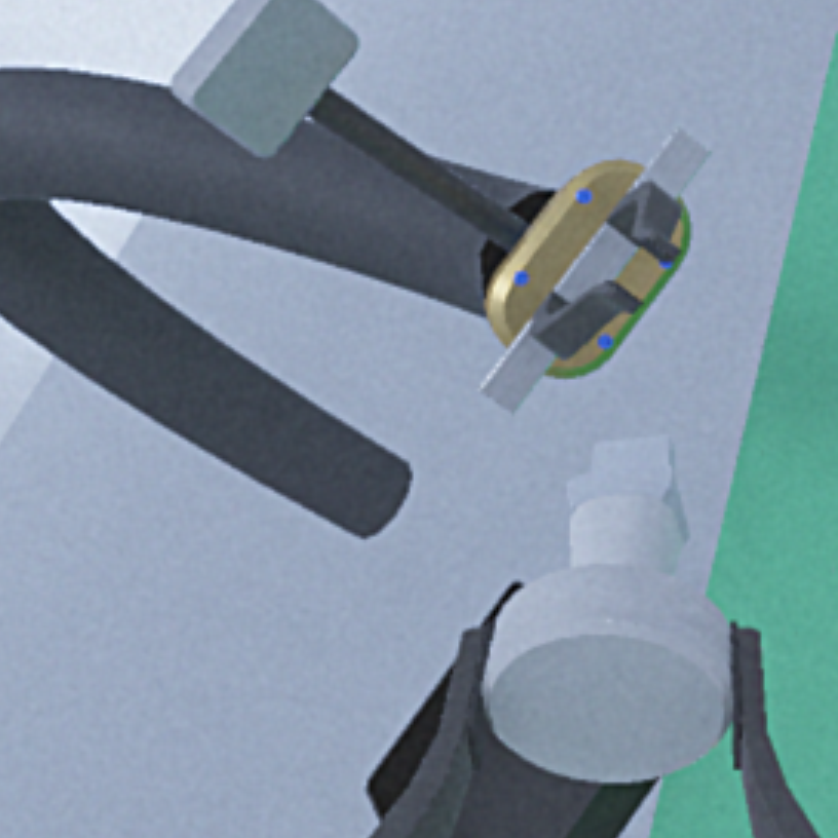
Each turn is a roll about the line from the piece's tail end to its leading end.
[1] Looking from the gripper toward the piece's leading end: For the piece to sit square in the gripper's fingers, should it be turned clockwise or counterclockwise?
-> Clockwise
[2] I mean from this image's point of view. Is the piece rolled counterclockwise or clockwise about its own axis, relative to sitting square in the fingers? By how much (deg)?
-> Counterclockwise, 10.7 degrees
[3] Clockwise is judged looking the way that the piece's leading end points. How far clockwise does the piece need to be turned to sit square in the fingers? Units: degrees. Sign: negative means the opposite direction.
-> +10.7
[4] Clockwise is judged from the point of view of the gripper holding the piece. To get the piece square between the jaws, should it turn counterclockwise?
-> No
